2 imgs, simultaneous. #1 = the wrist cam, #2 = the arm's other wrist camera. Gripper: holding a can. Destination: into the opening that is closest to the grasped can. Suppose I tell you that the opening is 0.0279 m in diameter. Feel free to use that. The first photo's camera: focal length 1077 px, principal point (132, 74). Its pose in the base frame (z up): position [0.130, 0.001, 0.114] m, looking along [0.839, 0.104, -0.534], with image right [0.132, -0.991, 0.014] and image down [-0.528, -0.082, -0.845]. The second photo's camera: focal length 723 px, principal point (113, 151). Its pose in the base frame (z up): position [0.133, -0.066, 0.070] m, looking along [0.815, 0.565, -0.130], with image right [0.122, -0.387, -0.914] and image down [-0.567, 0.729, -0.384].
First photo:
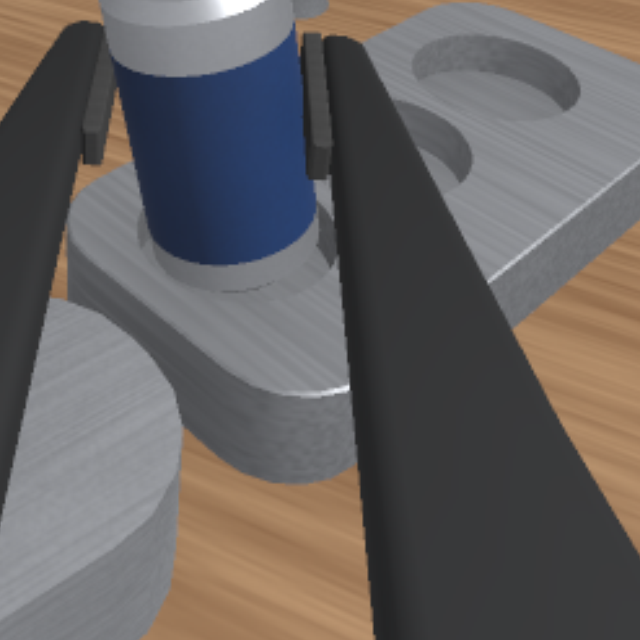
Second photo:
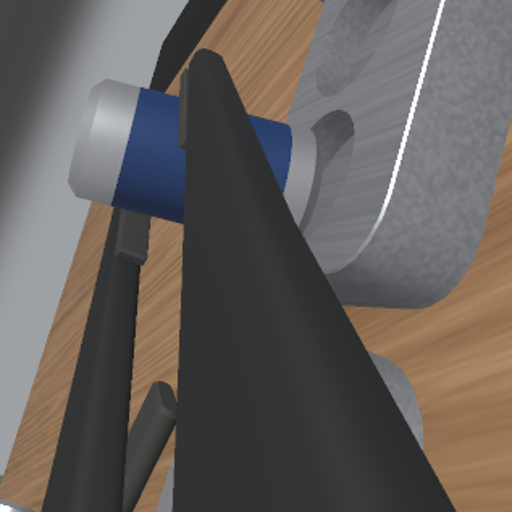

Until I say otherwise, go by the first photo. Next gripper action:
Swing the can's rear end 11 degrees right, pivoting on its leading end. Shift the can 5.4 mm away from the camera. Then slide it straight in.
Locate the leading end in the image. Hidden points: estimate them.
(237, 246)
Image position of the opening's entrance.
(237, 231)
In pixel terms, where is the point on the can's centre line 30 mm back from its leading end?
(204, 53)
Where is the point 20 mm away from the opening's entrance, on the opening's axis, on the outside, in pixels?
(247, 113)
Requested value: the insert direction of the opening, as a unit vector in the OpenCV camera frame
[-0.01, 0.85, 0.53]
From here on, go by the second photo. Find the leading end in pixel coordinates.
(304, 191)
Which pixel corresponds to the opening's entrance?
(310, 178)
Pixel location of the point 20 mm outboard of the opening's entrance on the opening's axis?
(214, 137)
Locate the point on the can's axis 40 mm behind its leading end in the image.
(89, 137)
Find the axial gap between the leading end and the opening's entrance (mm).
1.9 mm
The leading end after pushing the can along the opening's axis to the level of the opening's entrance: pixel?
(313, 195)
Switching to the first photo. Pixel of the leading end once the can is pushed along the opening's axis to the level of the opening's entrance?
(236, 257)
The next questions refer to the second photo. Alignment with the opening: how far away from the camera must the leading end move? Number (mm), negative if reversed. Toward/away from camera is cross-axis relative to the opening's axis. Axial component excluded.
4.7
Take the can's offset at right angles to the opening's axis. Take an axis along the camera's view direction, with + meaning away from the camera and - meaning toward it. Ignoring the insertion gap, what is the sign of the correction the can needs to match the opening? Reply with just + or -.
+
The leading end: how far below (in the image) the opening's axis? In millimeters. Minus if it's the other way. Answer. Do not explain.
2.7
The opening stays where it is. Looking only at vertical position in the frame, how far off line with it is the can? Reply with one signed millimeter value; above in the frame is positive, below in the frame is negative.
-2.7 mm
